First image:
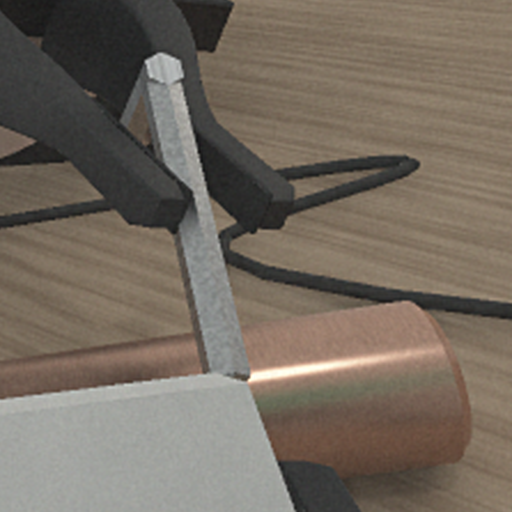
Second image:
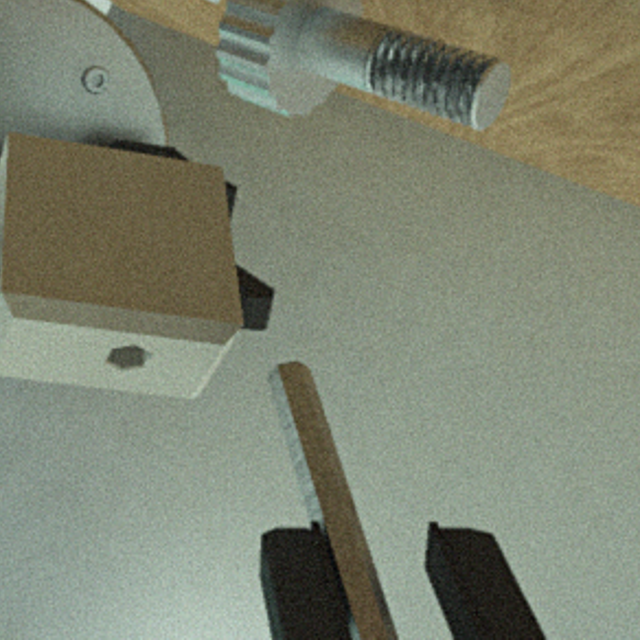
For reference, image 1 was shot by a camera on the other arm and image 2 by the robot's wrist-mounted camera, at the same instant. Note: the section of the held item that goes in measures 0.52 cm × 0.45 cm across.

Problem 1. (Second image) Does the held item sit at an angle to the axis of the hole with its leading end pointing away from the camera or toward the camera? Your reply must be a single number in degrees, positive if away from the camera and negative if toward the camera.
-3
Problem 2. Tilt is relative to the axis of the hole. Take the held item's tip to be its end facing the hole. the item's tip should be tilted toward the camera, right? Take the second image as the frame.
no
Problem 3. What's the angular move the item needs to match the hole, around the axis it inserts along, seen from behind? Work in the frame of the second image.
6 degrees counterclockwise
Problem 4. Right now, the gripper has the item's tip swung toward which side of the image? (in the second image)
Left
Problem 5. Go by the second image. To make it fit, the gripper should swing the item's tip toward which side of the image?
Right
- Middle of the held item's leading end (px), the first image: [228, 383]
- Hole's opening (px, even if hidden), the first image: [97, 407]
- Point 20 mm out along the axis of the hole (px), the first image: [46, 232]
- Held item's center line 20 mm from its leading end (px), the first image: [191, 220]
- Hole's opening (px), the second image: [128, 358]
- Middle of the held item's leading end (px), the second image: [287, 370]
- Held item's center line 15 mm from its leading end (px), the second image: [325, 492]
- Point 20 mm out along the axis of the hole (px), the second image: [135, 521]
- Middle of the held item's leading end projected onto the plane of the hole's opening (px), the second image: [285, 354]
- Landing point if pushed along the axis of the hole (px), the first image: [235, 402]
